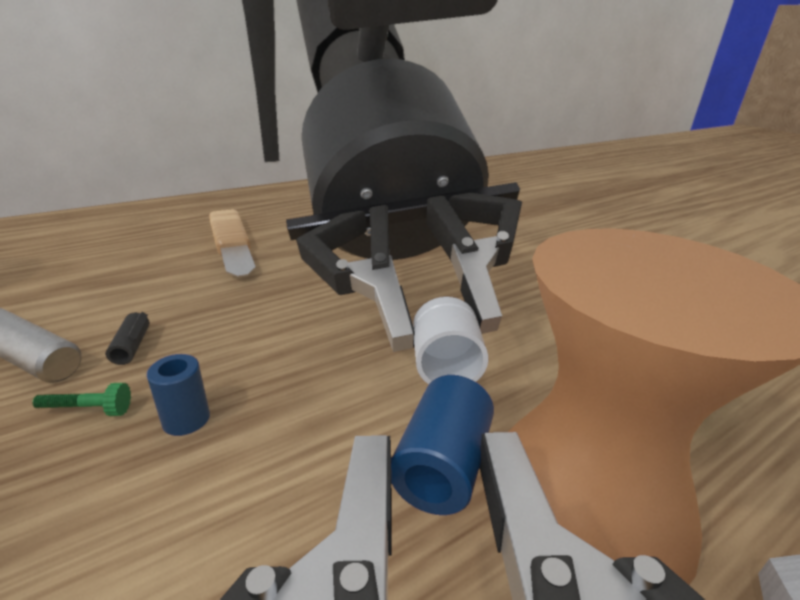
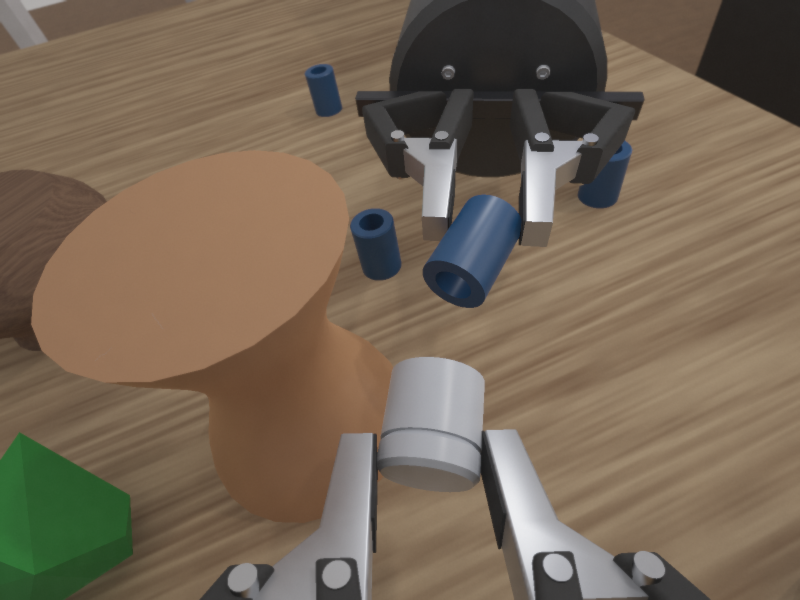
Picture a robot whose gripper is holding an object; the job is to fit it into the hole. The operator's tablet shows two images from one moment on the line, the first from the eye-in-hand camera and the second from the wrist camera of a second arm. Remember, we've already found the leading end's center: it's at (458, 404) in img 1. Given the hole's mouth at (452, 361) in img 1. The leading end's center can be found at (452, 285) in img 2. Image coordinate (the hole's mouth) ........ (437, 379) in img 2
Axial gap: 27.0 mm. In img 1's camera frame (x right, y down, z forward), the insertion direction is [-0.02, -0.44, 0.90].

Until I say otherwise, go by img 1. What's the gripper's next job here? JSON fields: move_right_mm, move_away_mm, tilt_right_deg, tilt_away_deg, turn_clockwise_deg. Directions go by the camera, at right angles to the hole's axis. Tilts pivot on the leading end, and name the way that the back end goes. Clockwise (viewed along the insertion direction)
{"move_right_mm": 0.7, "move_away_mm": 5.0, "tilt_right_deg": 21, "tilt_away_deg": 5, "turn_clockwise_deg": 0}
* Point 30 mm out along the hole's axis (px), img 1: (465, 425)
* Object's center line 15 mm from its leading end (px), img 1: (444, 442)
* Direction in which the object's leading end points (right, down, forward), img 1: [0.35, -0.41, 0.84]
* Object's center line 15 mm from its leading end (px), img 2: (474, 248)
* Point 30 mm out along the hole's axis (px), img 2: (448, 286)
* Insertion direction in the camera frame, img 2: [-0.15, 0.81, -0.57]
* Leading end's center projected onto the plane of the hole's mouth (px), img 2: (443, 371)
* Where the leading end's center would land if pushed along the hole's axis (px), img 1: (447, 349)
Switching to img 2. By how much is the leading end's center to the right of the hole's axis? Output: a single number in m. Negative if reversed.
+0.0014
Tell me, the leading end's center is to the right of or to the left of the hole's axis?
Right
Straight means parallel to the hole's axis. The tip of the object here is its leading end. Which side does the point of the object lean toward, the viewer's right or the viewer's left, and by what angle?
The viewer's left, 21°
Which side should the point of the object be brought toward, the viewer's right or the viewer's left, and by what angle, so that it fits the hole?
The viewer's right, 21°
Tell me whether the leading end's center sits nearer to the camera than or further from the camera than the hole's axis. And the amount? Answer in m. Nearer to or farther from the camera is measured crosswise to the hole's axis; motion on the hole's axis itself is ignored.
0.0048 m nearer
